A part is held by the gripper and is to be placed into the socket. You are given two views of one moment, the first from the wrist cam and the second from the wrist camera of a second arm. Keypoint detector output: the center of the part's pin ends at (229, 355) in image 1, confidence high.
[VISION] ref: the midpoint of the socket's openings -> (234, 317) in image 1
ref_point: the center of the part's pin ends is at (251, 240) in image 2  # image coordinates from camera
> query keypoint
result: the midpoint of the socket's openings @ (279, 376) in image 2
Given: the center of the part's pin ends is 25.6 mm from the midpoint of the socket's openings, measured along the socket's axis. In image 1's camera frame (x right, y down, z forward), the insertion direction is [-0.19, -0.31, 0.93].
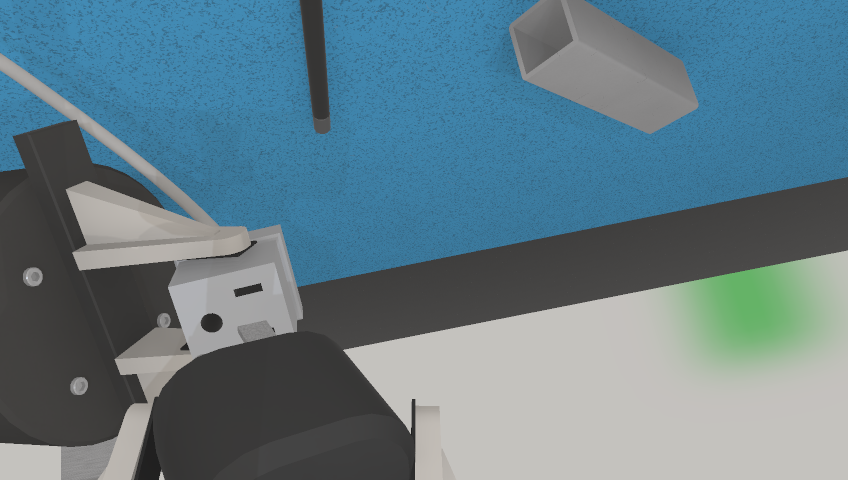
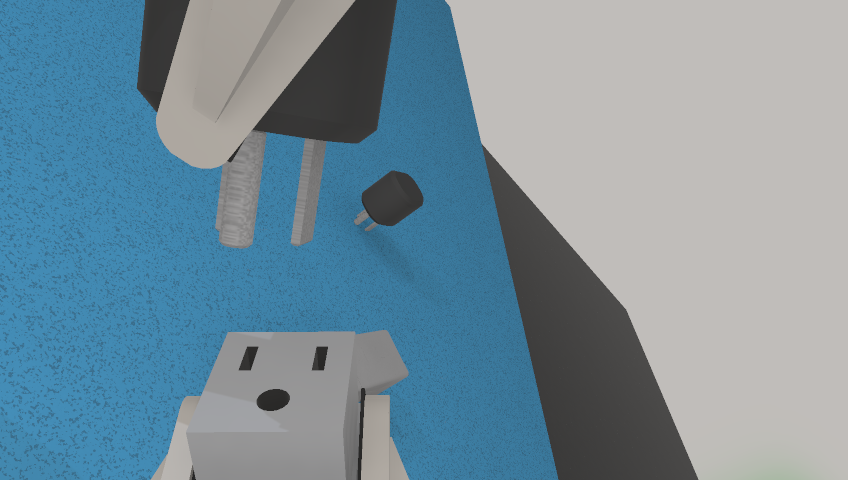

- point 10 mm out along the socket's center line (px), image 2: (273, 328)

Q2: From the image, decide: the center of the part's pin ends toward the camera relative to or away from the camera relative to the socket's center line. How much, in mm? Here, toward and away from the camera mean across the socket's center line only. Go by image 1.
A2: toward, 2.6 mm

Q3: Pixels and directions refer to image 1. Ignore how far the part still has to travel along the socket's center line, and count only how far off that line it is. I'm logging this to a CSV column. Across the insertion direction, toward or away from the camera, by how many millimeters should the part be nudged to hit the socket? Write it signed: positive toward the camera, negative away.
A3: -2.6
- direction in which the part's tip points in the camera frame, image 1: [-0.51, -0.37, 0.78]
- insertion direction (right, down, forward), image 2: [-0.01, 0.89, 0.47]

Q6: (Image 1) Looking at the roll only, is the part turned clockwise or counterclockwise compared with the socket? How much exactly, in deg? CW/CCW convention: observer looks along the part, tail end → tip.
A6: clockwise, 12°

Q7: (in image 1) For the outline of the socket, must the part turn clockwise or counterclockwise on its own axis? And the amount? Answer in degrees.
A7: counterclockwise, 12°
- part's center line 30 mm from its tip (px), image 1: (275, 439)

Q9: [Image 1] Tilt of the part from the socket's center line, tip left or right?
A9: left

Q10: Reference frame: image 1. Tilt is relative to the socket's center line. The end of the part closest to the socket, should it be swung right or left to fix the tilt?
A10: It should be swung right.
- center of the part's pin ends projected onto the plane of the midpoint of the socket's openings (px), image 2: (268, 371)
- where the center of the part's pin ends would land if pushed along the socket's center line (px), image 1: (238, 308)

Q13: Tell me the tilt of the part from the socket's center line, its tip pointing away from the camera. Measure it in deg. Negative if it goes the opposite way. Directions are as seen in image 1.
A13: -1
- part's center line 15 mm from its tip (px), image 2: (264, 144)
